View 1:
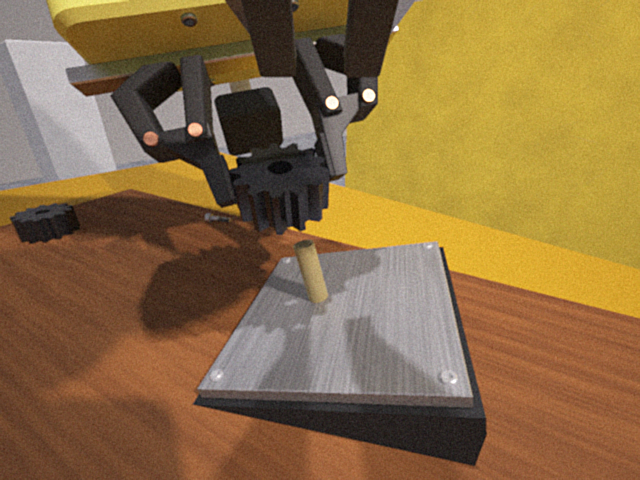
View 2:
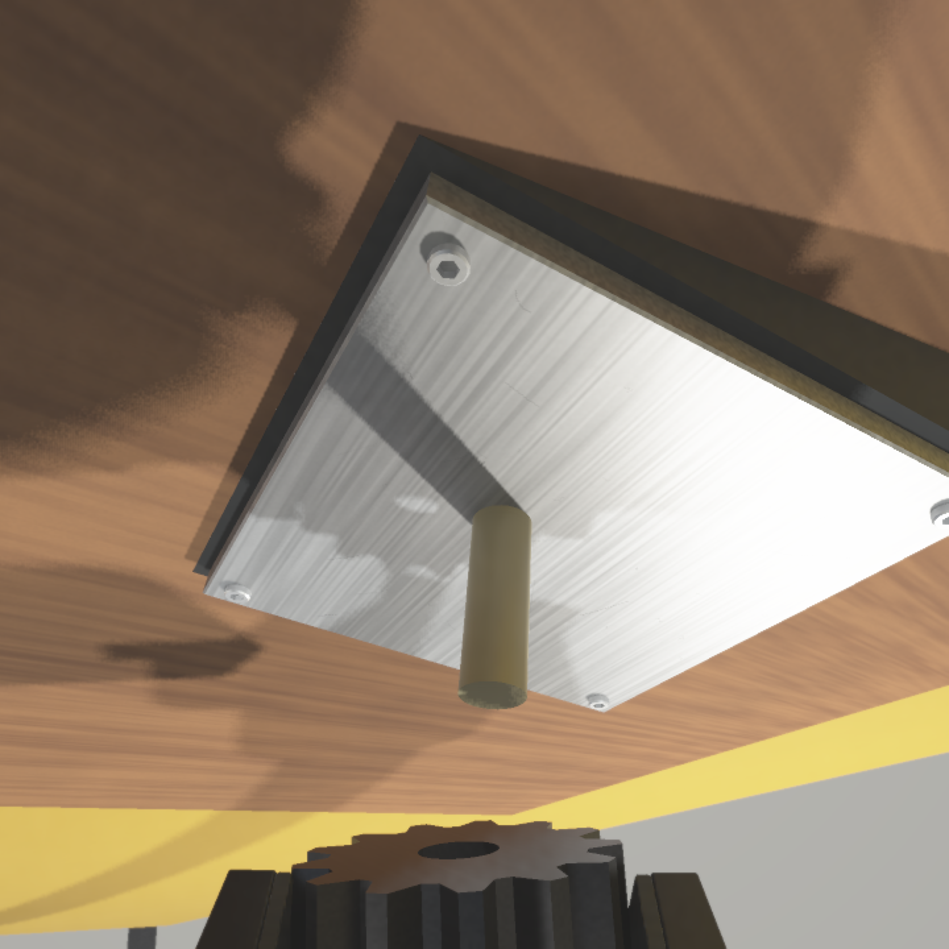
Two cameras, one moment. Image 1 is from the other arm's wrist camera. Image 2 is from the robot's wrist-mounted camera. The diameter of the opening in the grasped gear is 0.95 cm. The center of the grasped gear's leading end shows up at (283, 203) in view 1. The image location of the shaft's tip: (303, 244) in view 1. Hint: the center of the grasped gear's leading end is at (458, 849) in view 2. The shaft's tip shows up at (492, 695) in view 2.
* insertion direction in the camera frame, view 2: [0.06, -0.78, 0.62]
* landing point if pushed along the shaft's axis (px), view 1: (296, 244)
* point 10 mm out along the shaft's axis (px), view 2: (488, 772)
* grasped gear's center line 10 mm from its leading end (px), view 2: (462, 946)
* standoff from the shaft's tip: 19.6 mm

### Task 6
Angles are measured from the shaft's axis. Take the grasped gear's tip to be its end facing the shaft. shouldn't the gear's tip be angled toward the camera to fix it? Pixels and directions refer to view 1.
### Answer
yes
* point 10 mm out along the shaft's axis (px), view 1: (297, 223)
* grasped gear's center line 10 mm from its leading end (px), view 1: (281, 183)

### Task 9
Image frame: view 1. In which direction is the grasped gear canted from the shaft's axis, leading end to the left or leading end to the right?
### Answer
left

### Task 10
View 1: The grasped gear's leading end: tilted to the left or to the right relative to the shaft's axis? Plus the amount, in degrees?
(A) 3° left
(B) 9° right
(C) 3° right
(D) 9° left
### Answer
D
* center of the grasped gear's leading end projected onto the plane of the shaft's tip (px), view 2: (470, 688)

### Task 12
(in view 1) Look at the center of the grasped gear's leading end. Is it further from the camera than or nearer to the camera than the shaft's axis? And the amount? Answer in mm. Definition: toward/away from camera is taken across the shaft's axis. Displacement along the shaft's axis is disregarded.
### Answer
1.6 mm further

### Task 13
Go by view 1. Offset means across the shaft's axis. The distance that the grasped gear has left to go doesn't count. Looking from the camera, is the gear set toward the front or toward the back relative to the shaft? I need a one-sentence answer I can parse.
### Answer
It is set toward the back.
